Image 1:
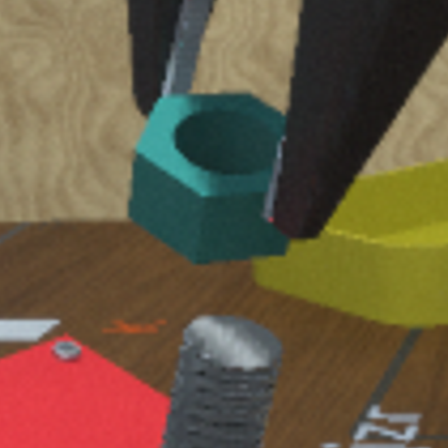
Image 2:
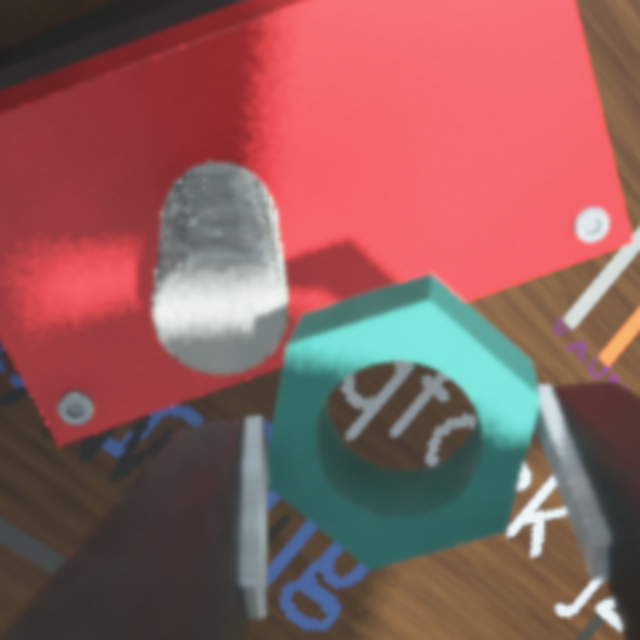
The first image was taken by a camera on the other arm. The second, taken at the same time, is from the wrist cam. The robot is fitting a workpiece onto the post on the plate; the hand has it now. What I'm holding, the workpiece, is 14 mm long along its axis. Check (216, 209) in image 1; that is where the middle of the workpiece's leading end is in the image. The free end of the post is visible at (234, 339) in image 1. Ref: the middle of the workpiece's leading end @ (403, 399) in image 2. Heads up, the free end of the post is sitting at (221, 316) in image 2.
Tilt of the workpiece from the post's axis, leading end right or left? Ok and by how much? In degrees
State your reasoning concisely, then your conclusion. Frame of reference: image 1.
Leading end at (216, 209)
10 mm back along its center line: (224, 160)
If it were straight, that would be at (228, 153)
The difference has a component of 2.7 px left
At about 6.39 px/mm, that's 2.7 / 6.39 = 0.4 mm
Its rear end leans asin(0.4 / 10) = 2° that way, so its leading end points right
Final answer: 2° right
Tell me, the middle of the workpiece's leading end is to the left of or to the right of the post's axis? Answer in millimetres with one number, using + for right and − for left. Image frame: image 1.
-6.9
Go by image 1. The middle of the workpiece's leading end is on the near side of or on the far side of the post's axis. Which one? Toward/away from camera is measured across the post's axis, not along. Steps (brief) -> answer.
Image 1: leading end at (216, 209), post at (234, 339)
Image 2: leading end at (403, 399), post at (221, 316)
Let g be the gap along the axis, d the offset away from image 1's camera, and s the offset to the right in image 1
s ≈ -6.9 mm
In image 1 it looks 19.6 mm out along the axis: 0.88 g + 0.48 d + 0.01 s = 19.6
In image 2 it looks 20.0 mm across the axis (right is positive): 0.84 d - 0.55 s = 20.0
Solving: g = 11.8 mm, d = 19.3 mm
Final answer: far side
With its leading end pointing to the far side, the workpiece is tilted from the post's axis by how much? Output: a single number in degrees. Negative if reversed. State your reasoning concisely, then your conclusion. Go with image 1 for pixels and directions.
Leading end at (216, 209)
10 mm back along its center line: (224, 160)
If it were straight, that would be at (228, 153)
The difference has a component of 5.9 px to the near side
At about 2.5 px/mm, that's 5.9 / 2.5 = 2.4 mm
Its rear end leans asin(2.4 / 10) = 14° that way, so its leading end points to the far side
Final answer: +14
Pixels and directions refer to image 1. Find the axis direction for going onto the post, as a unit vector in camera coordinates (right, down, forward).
[-0.21, 0.89, 0.41]
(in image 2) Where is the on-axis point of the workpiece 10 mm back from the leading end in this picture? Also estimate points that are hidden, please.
(400, 429)
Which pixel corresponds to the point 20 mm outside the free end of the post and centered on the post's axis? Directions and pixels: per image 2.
(222, 397)
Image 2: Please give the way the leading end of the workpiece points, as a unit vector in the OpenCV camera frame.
[0.05, -0.33, 0.94]
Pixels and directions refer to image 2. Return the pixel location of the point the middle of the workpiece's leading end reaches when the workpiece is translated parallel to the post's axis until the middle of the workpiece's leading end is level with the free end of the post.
(390, 353)
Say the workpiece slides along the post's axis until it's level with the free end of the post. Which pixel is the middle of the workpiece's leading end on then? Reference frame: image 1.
(203, 274)
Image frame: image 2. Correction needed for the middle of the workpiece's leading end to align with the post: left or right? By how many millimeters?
19.0 mm left
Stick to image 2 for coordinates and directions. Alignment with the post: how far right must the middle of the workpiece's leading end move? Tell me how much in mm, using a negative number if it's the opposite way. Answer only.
-19.0
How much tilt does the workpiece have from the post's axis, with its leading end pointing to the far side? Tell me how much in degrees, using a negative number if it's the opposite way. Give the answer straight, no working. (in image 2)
+11
